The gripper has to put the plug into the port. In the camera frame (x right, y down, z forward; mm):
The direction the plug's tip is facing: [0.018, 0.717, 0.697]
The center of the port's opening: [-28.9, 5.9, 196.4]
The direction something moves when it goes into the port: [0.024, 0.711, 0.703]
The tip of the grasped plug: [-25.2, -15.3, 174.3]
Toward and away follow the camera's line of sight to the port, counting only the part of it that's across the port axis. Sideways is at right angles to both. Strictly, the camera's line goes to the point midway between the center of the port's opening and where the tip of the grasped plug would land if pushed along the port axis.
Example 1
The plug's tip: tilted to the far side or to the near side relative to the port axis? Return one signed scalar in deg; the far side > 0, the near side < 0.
0
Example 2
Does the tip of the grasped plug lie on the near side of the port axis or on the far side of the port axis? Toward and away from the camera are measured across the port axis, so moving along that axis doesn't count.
near side
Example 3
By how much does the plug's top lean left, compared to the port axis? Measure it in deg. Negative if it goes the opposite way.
0
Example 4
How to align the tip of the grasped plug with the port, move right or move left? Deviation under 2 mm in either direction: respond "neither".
left
